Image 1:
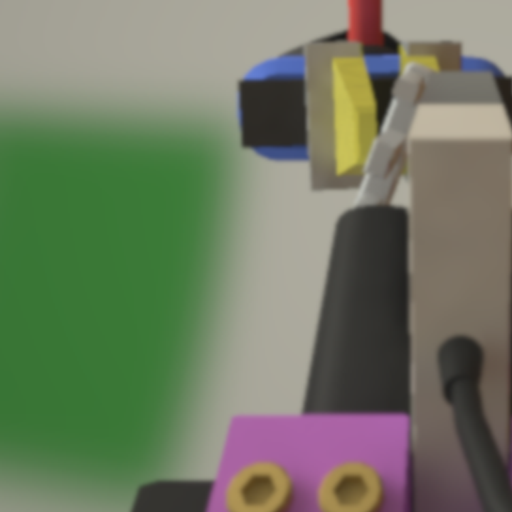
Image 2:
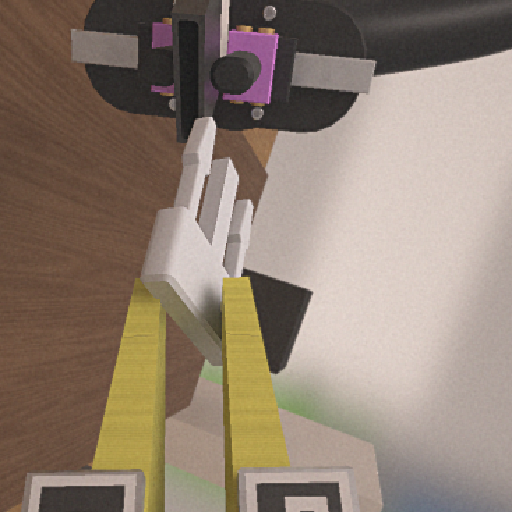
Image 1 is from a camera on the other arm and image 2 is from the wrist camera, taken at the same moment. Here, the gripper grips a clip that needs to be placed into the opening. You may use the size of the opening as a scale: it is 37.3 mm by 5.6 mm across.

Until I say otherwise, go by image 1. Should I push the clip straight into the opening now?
Not yet. Tilt the clip's tail end 7 degrees towards the camera, pivoting on its leading end. Twist it 21 degrees clockwise, as seen from its tail end. Shift the clip 15 mm right and 4 mm towards the camera. Then slide it straight in.
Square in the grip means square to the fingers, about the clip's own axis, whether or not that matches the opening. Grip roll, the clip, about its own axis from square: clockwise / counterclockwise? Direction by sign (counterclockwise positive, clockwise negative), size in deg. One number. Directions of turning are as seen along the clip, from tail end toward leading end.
22
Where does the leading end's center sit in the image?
(379, 159)
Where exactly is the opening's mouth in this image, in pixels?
(460, 204)
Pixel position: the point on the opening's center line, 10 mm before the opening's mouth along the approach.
(460, 186)
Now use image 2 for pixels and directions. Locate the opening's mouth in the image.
(189, 85)
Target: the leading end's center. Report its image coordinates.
(226, 167)
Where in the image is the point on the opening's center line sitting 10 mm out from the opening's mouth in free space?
(182, 106)
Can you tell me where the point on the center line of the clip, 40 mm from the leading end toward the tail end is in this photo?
(199, 299)
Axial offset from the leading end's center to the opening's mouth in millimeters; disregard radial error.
33 mm
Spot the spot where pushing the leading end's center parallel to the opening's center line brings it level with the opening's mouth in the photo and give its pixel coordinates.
(243, 93)
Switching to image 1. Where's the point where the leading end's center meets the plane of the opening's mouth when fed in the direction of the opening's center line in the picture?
(357, 208)
